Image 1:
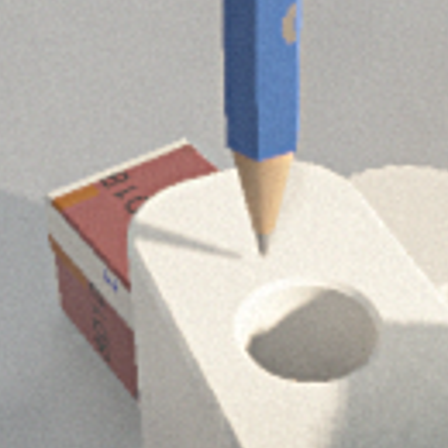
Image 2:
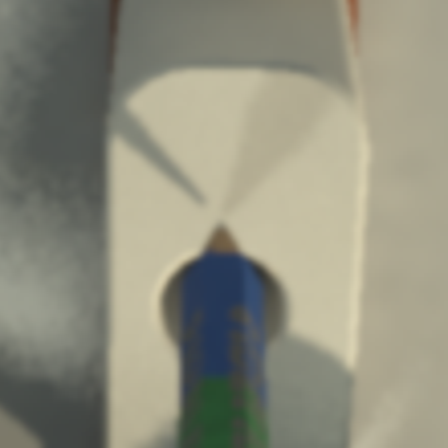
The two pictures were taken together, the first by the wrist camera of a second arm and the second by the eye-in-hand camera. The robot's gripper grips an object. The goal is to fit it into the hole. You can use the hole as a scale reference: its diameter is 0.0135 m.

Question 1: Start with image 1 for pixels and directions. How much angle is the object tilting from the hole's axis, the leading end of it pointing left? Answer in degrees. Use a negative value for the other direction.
0
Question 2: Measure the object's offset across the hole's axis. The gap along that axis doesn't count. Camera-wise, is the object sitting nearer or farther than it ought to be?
farther
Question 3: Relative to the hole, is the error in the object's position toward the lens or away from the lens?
Away from the lens
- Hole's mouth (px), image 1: x=308, y=327
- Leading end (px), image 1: x=263, y=254
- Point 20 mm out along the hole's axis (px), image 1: x=311, y=165
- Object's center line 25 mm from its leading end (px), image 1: x=262, y=52
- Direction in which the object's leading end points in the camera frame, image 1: [0.00, 0.84, 0.54]
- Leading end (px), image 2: x=221, y=224
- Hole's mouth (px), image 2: x=221, y=311
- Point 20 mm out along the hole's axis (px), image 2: x=222, y=395
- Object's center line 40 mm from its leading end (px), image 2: x=222, y=397
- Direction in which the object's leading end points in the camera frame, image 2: [0.00, -0.50, 0.86]
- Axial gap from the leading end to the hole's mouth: 1 mm
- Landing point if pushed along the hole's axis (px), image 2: x=221, y=219
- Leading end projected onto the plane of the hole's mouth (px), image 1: x=263, y=263
